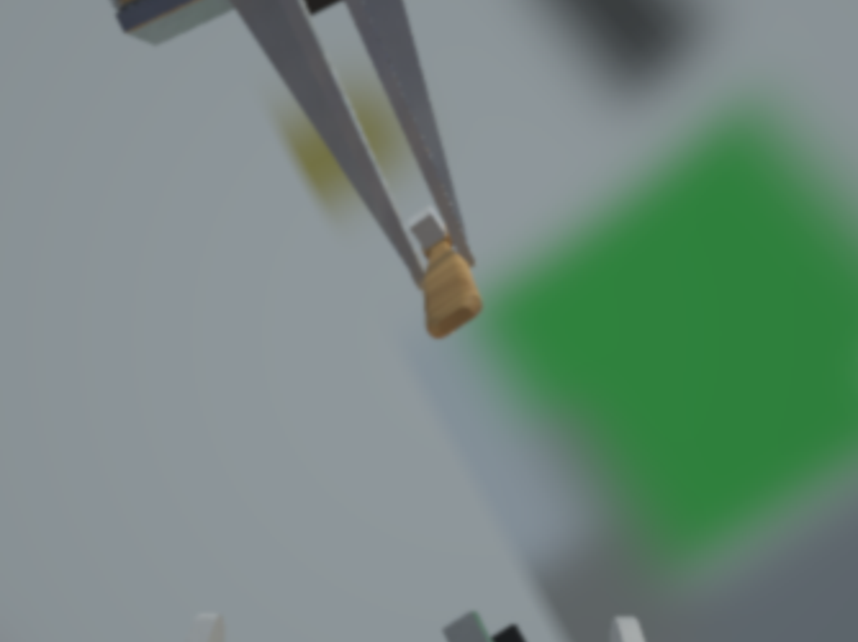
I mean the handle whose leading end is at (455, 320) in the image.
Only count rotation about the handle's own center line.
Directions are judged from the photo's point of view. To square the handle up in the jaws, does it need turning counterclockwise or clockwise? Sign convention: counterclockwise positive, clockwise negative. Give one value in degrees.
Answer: -10
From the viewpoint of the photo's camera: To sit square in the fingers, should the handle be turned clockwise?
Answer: yes
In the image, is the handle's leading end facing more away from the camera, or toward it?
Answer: toward
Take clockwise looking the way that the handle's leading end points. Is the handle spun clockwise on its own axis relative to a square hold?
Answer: yes
